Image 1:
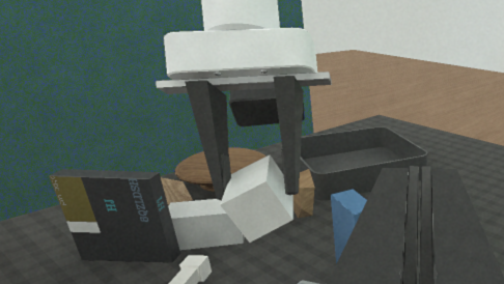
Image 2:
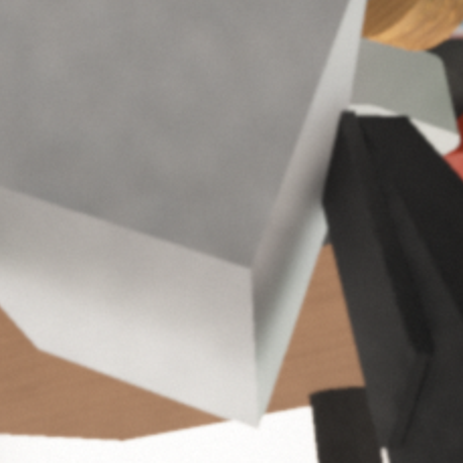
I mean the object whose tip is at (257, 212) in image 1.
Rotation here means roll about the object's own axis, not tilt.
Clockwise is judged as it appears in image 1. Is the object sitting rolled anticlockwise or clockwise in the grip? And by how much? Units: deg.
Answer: anticlockwise, 22 degrees

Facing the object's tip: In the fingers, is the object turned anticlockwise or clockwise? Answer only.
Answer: anticlockwise

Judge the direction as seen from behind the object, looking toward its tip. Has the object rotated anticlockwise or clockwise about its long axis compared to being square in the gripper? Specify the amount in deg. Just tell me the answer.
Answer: clockwise, 22 degrees

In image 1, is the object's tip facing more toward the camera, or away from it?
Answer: toward

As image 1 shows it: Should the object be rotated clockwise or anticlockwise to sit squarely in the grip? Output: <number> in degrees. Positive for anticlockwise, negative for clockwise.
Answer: -22
